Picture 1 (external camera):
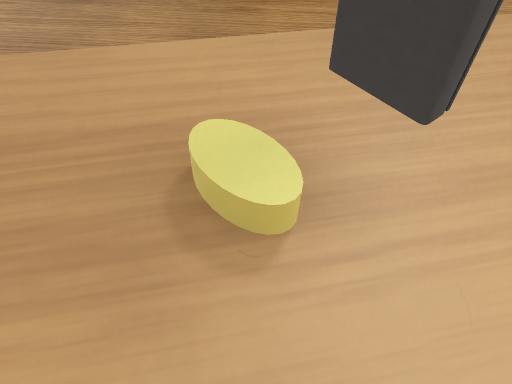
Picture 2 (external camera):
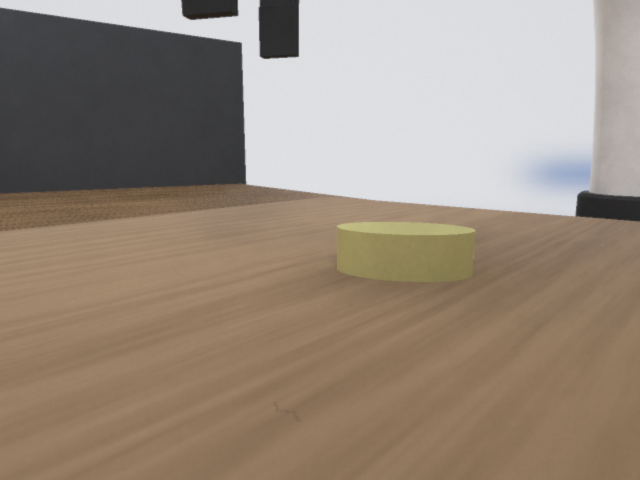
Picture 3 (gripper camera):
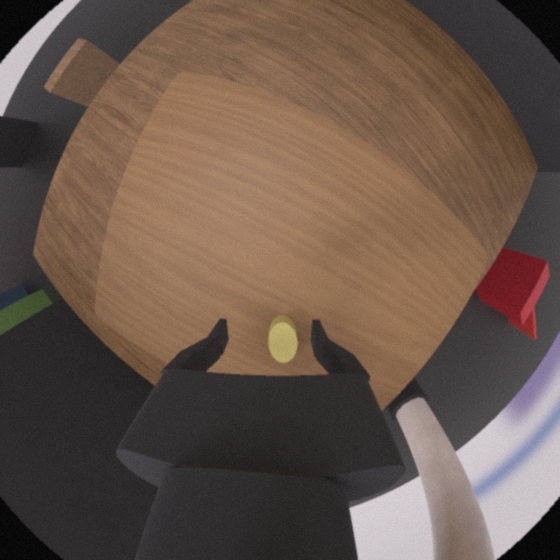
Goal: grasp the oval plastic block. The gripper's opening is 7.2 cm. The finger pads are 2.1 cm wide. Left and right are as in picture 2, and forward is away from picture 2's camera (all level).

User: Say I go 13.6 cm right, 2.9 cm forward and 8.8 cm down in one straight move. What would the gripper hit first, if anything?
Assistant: Nothing
